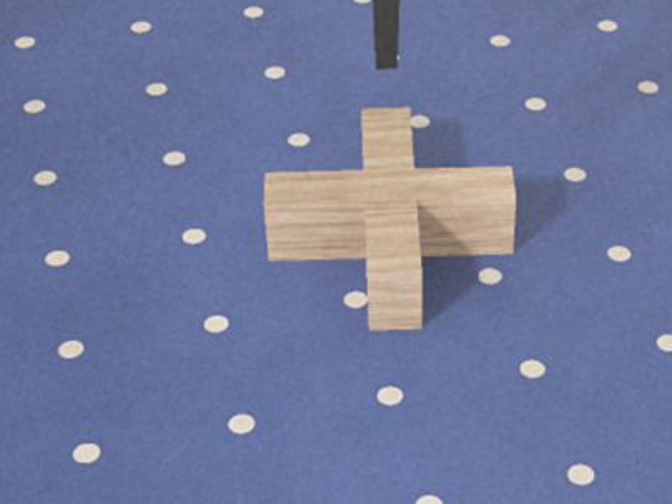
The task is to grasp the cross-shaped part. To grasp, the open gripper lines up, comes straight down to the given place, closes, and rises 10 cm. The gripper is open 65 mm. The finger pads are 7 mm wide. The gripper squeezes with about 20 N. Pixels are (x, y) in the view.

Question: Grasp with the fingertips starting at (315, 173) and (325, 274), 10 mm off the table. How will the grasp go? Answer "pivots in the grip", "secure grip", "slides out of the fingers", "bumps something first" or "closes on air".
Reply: secure grip
